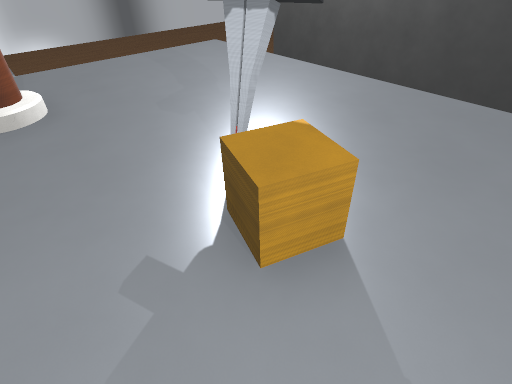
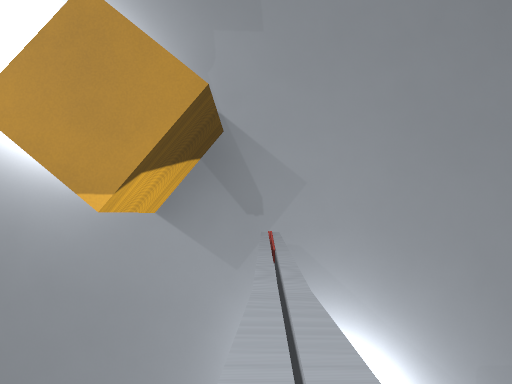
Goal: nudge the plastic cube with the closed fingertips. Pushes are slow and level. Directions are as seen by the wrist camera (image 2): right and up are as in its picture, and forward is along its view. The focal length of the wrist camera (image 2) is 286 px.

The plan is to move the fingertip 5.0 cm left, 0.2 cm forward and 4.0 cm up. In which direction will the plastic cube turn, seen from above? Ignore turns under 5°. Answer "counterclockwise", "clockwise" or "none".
none
